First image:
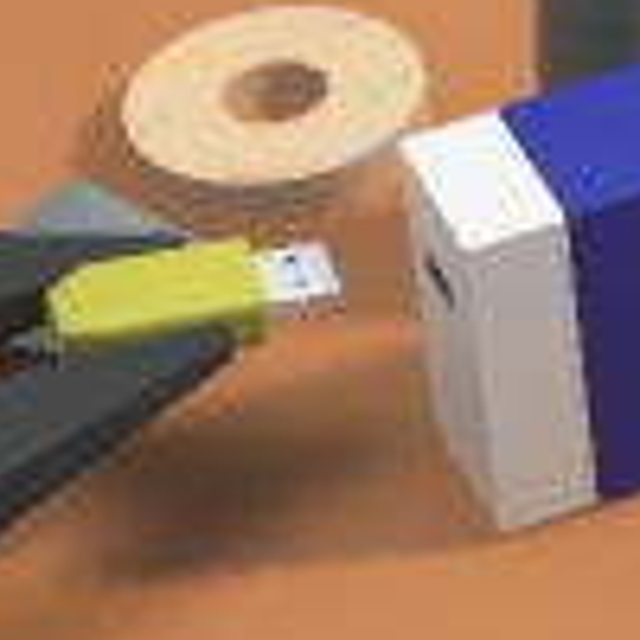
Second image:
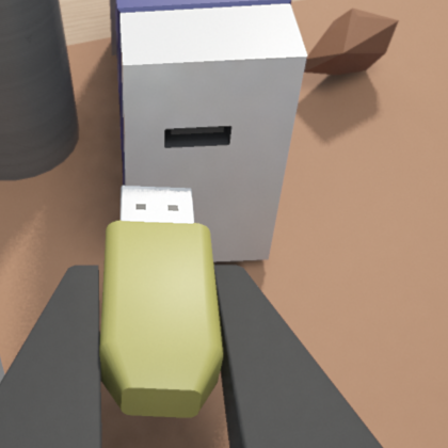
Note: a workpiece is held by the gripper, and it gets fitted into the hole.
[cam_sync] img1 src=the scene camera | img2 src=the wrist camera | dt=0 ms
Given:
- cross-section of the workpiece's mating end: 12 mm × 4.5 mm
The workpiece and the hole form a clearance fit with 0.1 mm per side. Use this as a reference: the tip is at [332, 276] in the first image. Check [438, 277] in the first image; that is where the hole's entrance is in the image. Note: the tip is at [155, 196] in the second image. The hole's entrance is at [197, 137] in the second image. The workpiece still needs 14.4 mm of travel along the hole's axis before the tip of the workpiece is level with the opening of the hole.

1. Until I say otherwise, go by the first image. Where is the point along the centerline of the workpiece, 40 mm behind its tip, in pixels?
[74, 323]

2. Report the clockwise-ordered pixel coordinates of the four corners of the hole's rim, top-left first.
[423, 242], [450, 287], [453, 312], [427, 268]

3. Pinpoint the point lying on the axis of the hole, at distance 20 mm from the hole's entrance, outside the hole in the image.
[314, 316]

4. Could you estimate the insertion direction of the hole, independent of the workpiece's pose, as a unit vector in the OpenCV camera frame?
[0.93, -0.22, 0.30]

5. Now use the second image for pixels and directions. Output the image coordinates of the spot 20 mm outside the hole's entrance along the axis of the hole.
[209, 216]

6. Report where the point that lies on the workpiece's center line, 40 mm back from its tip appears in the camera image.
[160, 383]

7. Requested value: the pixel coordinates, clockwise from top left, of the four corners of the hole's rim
[164, 128], [232, 125], [230, 145], [164, 148]

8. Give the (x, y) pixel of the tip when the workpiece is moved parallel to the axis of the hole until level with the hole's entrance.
[150, 140]

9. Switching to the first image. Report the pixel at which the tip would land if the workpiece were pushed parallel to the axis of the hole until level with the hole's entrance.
[420, 249]

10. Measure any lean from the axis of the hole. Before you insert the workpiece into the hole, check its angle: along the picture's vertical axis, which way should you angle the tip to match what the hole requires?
Up

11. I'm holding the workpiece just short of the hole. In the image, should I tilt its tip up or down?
Up

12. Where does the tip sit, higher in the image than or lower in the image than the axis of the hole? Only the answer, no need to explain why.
Higher

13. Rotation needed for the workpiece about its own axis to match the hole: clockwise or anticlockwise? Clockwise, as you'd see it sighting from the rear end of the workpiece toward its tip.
Anticlockwise

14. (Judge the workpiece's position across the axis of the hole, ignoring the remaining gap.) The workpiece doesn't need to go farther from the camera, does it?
No, it doesn't.

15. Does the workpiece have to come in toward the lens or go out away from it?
in

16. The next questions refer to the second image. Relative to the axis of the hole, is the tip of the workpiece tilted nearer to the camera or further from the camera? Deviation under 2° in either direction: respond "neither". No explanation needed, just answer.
Further
